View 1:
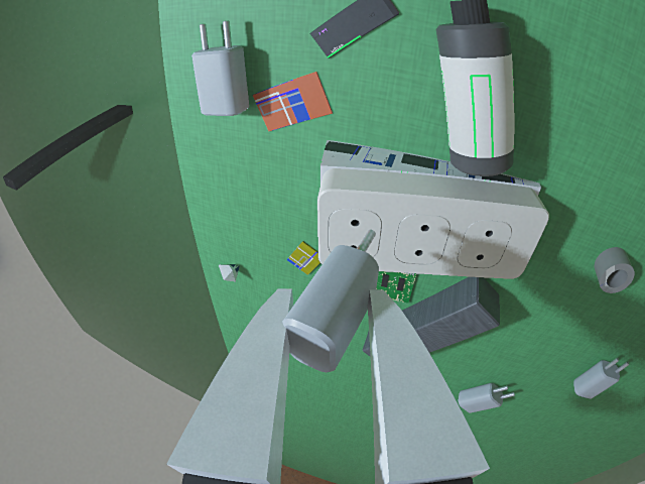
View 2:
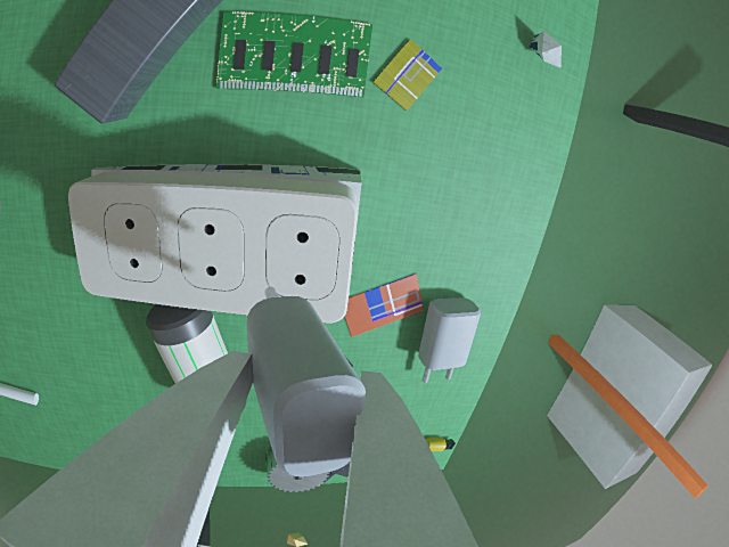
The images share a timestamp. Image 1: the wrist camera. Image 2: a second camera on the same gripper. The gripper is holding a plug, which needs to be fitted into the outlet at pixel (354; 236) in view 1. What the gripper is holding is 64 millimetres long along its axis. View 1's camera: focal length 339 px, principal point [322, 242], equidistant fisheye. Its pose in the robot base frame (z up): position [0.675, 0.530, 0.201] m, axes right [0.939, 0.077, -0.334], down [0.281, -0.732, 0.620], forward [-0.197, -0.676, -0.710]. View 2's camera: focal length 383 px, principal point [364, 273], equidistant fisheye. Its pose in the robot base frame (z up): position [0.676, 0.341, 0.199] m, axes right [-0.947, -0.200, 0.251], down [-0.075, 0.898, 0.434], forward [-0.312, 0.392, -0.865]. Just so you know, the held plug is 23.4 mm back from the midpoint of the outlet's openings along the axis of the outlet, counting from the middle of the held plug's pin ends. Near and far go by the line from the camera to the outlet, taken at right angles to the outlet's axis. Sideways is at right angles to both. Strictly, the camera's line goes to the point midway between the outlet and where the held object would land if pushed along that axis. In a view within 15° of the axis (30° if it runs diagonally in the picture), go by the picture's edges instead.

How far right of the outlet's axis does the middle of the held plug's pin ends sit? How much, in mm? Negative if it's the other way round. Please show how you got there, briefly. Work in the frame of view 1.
Leading end at [370, 246], outlet at [354, 236]
Gap along the axis ≈ 23.4 mm
Pushed straight in, it lands at [371, 218]
Its miss has a component of 16.1 px right
Scale that way ≈ 1.77 px/mm
Offset = 16.1 / 1.77 = 9.1 mm
Answer: +9.1
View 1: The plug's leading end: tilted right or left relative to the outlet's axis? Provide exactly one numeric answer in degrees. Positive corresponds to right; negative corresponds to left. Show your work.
Leading end at [370, 246]
50 mm back along its center line: [324, 324]
If it were straight, that would be at [368, 330]
The difference has a component of 45.0 px left
At about 2.48 px/mm, that's 45.0 / 2.48 = 18.1 mm
Its rear end leans asin(18.1 / 50) = 21° that way, so its leading end points right
Answer: +21
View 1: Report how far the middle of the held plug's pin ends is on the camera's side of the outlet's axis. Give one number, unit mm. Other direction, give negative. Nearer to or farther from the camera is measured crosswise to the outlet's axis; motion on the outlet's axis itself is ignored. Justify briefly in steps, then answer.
View 1: leading end at [370, 246], outlet at [354, 236]
View 2: leading end at [270, 314], outlet at [301, 259]
Let g be the gap along the axis, d the offset away from view 1's camera, and s the offset to the right in view 1
s ≈ 9.1 mm
In view 1 it looks 4.6 mm out along the axis: 0.64 g + 0.77 d - 0.03 s = 4.6
In view 2 it looks 23.4 mm out along the axis: 0.41 g - 0.88 d + 0.24 s = 23.4
Solving: g = 23.5 mm, d = -13.2 mm
Answer: +13.2
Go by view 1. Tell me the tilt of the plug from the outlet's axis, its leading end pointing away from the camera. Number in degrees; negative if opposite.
-3
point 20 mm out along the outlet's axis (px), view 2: [294, 280]
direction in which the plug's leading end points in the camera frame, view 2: [-0.39, -0.37, 0.84]
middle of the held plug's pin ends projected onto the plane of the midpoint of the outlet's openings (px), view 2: [280, 286]
